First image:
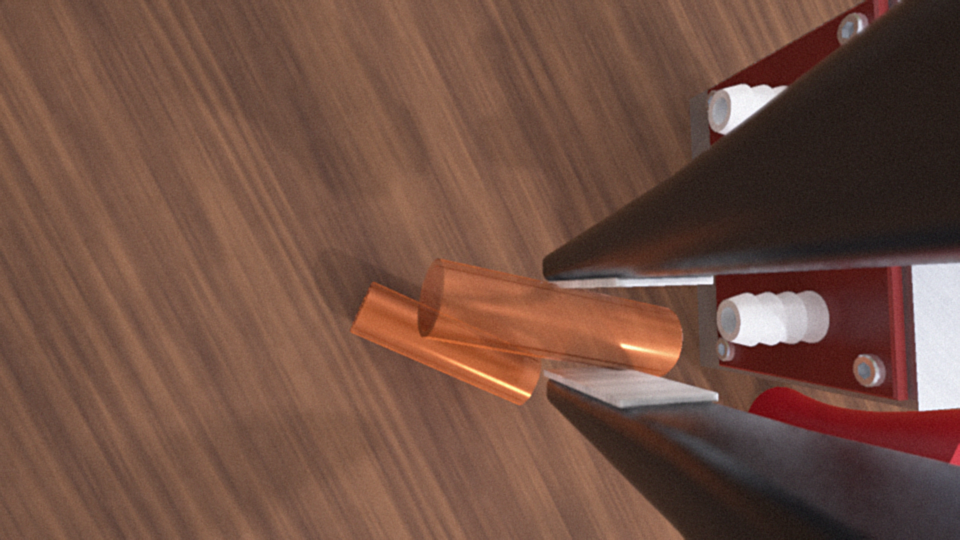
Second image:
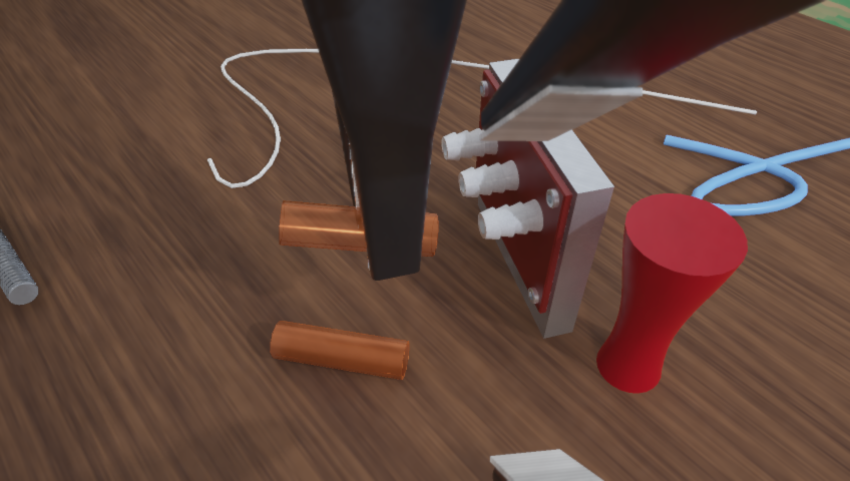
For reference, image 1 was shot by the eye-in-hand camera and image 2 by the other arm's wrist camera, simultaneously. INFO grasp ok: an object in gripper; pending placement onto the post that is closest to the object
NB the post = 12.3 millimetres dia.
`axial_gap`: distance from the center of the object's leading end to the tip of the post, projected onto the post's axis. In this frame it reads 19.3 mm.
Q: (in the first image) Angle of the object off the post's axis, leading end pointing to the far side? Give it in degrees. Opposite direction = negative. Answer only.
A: 10.3

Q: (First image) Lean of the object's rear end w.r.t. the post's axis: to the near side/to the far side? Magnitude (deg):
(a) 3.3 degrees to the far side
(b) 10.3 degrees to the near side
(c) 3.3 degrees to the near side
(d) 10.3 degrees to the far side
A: b

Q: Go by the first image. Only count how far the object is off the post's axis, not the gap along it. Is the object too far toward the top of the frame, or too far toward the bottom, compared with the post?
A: Too far toward the bottom

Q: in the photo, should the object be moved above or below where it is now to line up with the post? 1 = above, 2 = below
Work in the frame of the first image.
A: 1

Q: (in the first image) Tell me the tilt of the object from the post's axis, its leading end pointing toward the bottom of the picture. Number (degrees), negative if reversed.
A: 11.6

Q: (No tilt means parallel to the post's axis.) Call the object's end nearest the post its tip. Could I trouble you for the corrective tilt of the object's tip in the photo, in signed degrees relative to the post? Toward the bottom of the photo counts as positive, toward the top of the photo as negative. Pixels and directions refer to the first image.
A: -11.6°

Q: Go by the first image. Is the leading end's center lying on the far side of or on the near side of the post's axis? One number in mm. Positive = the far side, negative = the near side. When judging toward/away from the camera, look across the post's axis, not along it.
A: -3.5

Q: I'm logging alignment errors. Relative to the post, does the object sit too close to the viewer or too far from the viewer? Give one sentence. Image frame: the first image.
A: It sits too close to the viewer.
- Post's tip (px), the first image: [728, 320]
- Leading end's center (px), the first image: [659, 342]
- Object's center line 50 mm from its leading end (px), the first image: [445, 300]
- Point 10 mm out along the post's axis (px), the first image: [688, 322]
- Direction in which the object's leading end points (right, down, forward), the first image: [0.92, 0.20, 0.34]
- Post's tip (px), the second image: [482, 225]
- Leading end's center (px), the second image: [434, 235]
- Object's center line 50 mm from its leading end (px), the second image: [290, 223]
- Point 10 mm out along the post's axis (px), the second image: [456, 230]
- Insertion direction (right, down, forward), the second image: [0.97, -0.19, 0.18]
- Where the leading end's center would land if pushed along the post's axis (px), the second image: [486, 225]
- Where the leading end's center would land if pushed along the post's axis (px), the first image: [739, 338]
